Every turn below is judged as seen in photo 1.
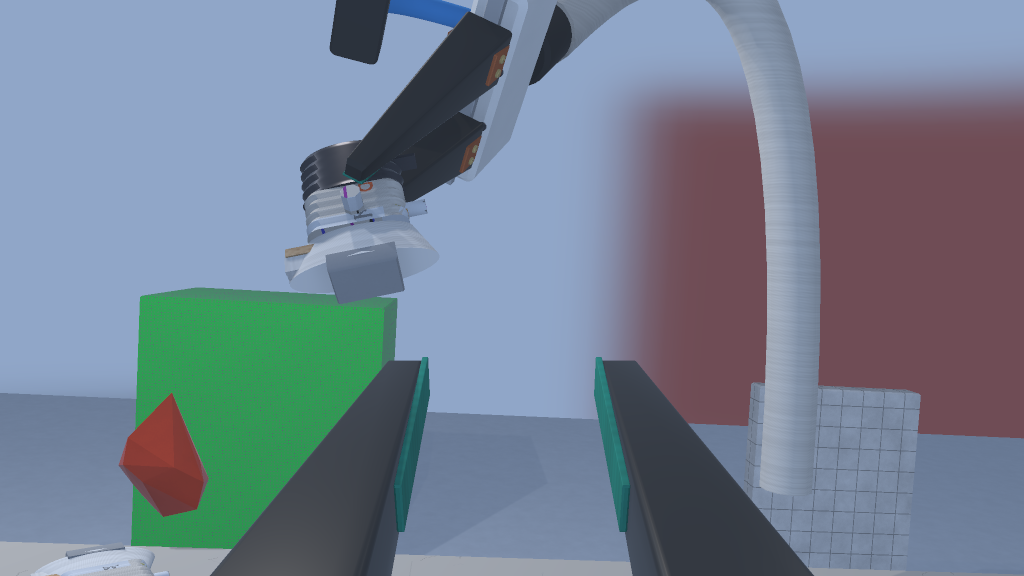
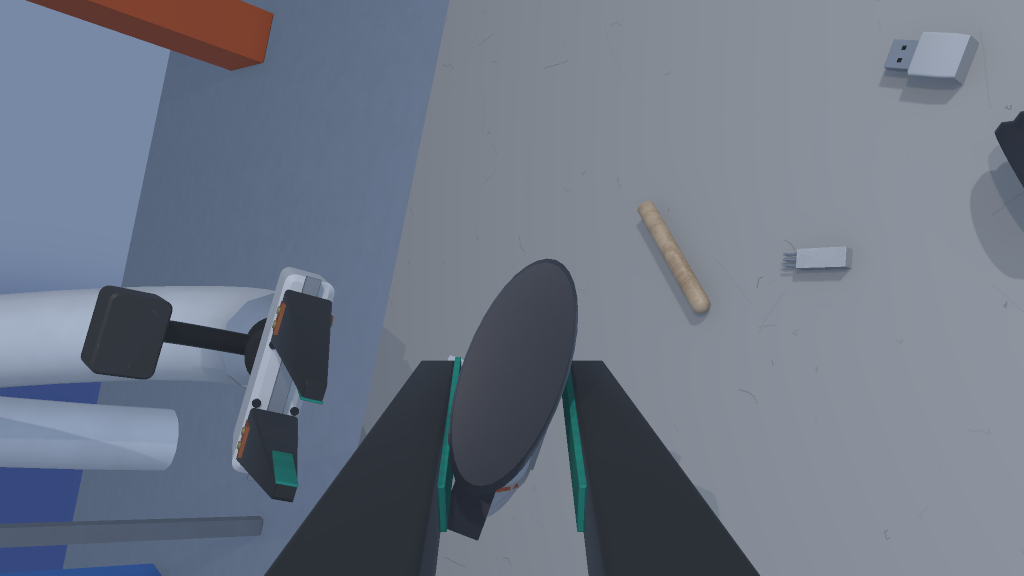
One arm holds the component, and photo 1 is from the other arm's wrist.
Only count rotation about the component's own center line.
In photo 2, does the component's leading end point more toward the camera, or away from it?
Away
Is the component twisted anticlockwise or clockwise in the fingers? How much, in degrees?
Anticlockwise, 20 degrees
